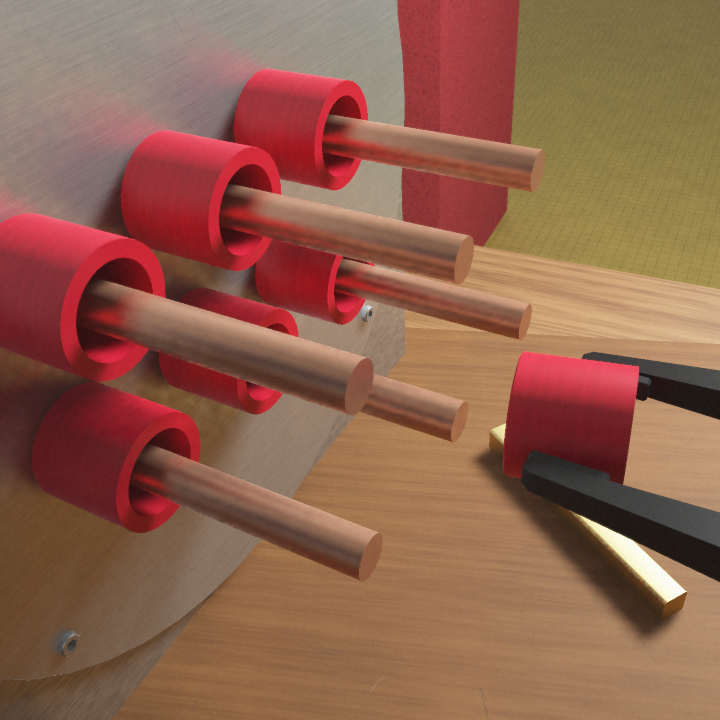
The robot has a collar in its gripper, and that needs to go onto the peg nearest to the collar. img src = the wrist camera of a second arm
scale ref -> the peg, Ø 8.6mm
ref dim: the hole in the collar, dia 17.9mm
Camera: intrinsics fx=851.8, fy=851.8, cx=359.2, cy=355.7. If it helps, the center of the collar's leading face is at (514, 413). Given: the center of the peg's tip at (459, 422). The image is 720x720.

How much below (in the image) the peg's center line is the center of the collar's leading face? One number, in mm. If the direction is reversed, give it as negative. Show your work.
Leading end at (514, 413), peg at (459, 422)
Gap along the axis ≈ 10.5 mm
Pushed straight on, it lands at (463, 398)
Its miss has a component of 24.1 px toward the top of the picture
Scale that way ≈ 5.04 px/mm
Offset = 24.1 / 5.04 = 4.8 mm
Answer: -4.8
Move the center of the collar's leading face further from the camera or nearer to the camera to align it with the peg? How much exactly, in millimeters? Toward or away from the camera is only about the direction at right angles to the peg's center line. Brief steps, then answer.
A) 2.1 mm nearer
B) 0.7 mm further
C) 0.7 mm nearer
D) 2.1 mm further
Leading end at (514, 413), peg at (459, 422)
Gap along the axis ≈ 10.5 mm
Pushed straight on, it lands at (463, 398)
Its miss has a component of 3.0 px nearer to the camera
Scale that way ≈ 1.44 px/mm
Offset = 3.0 / 1.44 = 2.1 mm
Answer: D
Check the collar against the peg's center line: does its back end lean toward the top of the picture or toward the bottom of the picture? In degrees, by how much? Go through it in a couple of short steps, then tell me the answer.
Leading end at (514, 413)
20 mm back along its center line: (622, 430)
If it were straight, that would be at (618, 444)
The difference has a component of 15.4 px toward the top of the picture
At about 5.42 px/mm, that's 15.4 / 5.42 = 2.8 mm
Its back end leans asin(2.8 / 20) = 8° that way, so its leading end points toward the bottom of the picture
Answer: up, 8 deg
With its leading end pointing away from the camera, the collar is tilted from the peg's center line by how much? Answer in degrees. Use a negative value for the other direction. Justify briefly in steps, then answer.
Leading end at (514, 413)
20 mm back along its center line: (622, 430)
If it were straight, that would be at (618, 444)
The difference has a component of 1.5 px further from the camera
At about 0.64 px/mm, that's 1.5 / 0.64 = 2.3 mm
Its back end leans asin(2.3 / 20) = 7° that way, so its leading end points nearer to the camera
Answer: -7
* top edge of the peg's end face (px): (466, 401)
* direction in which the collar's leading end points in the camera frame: [-0.95, -0.14, 0.29]
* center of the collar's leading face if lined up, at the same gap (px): (509, 437)
